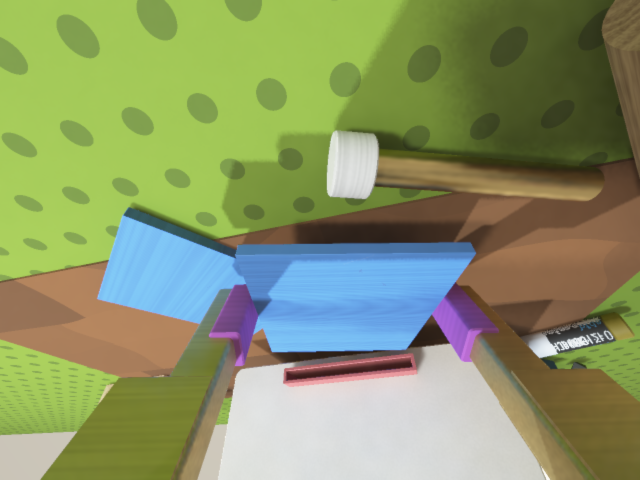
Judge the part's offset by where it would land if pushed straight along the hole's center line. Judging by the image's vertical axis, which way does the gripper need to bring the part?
Down

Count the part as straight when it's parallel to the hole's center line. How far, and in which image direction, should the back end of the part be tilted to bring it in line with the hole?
18° to the left

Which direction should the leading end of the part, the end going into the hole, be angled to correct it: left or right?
right

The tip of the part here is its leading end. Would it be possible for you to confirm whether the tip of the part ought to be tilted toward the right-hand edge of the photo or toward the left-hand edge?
It ought to be tilted toward the right-hand edge.
